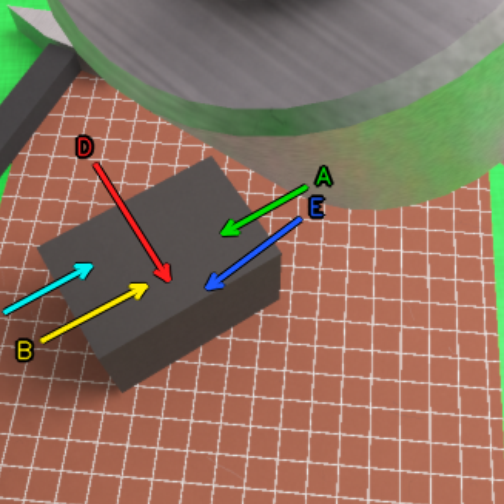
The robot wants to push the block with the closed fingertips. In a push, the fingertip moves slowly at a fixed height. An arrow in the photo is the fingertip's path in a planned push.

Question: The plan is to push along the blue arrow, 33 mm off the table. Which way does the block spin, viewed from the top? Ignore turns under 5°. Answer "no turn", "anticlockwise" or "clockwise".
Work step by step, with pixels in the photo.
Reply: The push goes from (299, 219) to (208, 287).
In the photo, it goes mostly left.
The center of mass is at (166, 275).
The push's line passes below the center of mass.
Pushing left, below the center of mass, turns it clockwise.
Answer: clockwise
